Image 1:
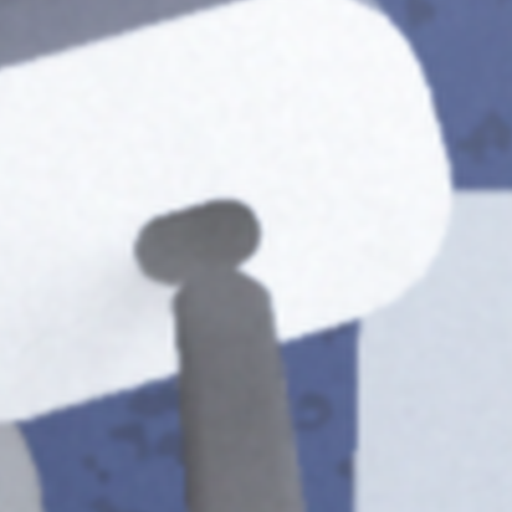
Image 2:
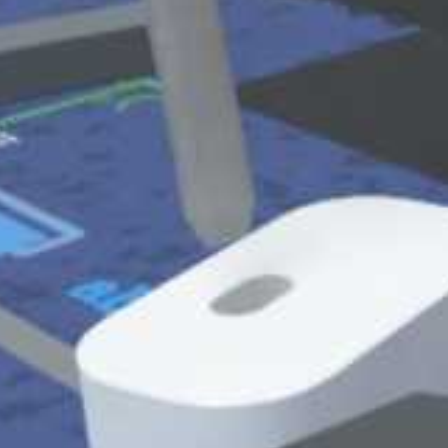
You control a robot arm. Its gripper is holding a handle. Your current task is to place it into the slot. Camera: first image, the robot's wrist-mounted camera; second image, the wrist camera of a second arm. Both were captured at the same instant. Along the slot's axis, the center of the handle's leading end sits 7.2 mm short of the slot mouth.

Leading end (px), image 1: (220, 280)
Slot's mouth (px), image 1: (198, 241)
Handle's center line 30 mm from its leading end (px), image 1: (238, 445)
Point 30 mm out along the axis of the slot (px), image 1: (221, 339)
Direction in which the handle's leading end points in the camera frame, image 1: [-0.17, -0.50, 0.85]
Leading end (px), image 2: (226, 241)
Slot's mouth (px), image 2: (252, 295)
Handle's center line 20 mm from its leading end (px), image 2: (195, 78)
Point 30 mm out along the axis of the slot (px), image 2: (227, 59)
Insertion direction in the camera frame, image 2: [0.02, 0.92, 0.38]
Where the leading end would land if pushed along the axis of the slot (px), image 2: (232, 295)
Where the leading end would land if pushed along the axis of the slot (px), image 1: (215, 259)
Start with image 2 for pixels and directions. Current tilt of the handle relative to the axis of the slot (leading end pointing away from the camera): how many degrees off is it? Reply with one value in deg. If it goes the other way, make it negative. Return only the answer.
-9
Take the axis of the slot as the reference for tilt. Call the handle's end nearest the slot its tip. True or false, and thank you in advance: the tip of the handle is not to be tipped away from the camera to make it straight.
False
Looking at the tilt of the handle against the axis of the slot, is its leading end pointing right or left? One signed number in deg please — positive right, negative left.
4
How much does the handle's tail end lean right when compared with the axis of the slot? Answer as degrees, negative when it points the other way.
-4
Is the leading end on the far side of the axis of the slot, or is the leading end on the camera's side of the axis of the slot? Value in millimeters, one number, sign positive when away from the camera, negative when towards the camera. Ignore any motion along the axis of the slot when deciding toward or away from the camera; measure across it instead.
0.6
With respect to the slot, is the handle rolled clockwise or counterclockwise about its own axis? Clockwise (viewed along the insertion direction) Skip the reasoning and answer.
Clockwise
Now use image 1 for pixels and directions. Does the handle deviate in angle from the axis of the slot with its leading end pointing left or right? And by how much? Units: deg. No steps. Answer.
Right, 3°
